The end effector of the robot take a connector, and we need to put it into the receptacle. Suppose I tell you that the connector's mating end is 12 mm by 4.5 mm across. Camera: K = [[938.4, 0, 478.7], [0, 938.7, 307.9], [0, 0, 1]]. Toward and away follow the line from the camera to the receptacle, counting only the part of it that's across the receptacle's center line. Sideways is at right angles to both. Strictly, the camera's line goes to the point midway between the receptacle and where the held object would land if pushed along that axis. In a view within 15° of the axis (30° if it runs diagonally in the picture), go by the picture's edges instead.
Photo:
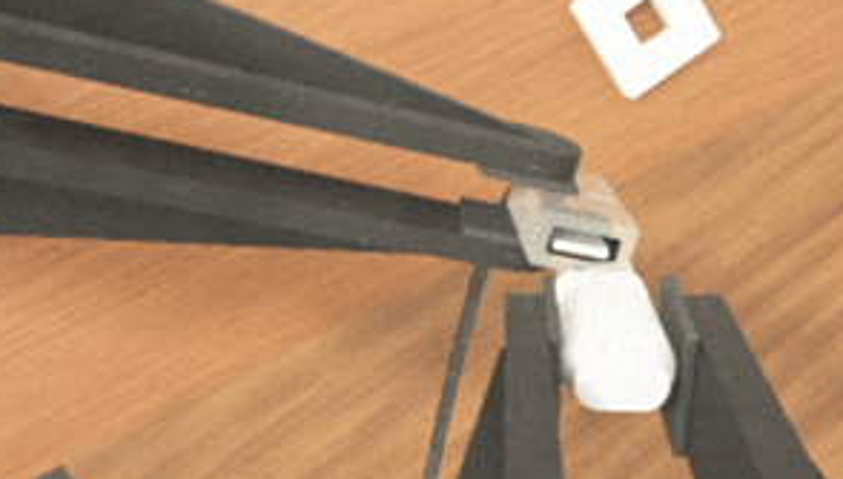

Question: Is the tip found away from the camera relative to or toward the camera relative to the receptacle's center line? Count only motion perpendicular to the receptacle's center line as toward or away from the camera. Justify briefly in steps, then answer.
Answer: Tip at x=593, y=274, receptacle at x=583, y=246
Gap along the axis ≈ 6.9 mm
Pushed straight in, it lands at x=584, y=258
Its miss has a component of 10.8 px away from the camera
Scale that way ≈ 5.22 px/mm
Offset = 10.8 / 5.22 = 2.1 mm
Answer: away
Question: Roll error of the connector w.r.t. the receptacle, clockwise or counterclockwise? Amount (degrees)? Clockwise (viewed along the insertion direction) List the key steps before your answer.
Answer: Across its tip, its midline runs from x=557, y=274 to x=630, y=275
Matched to the receptacle, that would run from x=558, y=265 to x=628, y=283
So it's rolled about 14° counterclockwise
Answer: counterclockwise, 14°
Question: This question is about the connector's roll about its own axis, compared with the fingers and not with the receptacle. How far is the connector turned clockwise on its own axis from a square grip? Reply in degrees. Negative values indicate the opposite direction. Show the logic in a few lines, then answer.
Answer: Across its tip, its midline runs from x=557, y=274 to x=630, y=275
Square in the fingers, that would run from x=557, y=274 to x=630, y=275
So it's rolled about 0°
Answer: 0
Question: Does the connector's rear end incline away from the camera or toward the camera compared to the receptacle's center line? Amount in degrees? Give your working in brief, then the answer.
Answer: Tip at x=593, y=274
30 mm back along its center line: x=607, y=332
If it were straight, that would be at x=640, y=365
The difference has a component of 41.4 px toward the camera
At about 6.22 px/mm, that's 41.4 / 6.22 = 6.7 mm
Its rear end leans asin(6.7 / 30) = 13° that way, so its tip points away from the camera
Answer: toward, 13°
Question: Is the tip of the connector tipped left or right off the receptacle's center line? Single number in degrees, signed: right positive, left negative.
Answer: 3
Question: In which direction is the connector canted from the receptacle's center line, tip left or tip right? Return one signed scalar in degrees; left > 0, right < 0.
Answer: -3
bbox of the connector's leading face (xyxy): [556, 261, 630, 288]
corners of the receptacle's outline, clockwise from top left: x=552, y=225, x=622, y=239, x=613, y=266, x=544, y=253
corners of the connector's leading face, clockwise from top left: x=557, y=261, x=630, y=262, x=629, y=288, x=556, y=287
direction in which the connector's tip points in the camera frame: [0.05, -0.29, 0.95]
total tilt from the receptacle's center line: 13°
